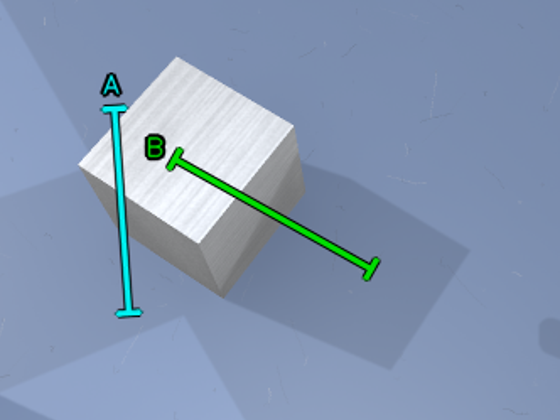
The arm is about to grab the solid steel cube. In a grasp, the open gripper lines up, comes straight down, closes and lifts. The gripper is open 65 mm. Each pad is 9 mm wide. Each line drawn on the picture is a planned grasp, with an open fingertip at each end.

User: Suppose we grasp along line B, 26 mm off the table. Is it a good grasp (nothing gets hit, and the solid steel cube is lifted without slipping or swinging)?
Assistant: No
